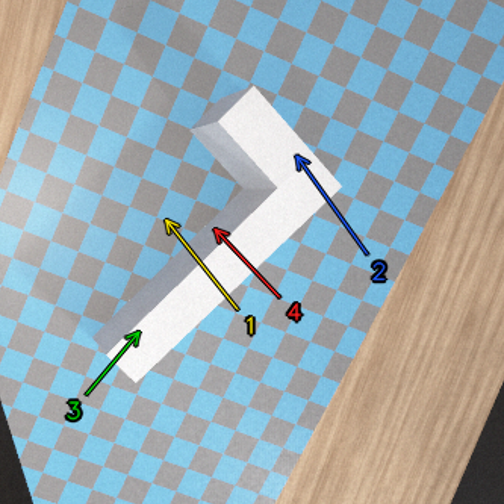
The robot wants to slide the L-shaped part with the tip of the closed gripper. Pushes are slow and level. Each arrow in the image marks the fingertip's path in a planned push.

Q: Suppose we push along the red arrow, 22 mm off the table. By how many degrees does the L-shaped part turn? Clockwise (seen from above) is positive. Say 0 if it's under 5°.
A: 0
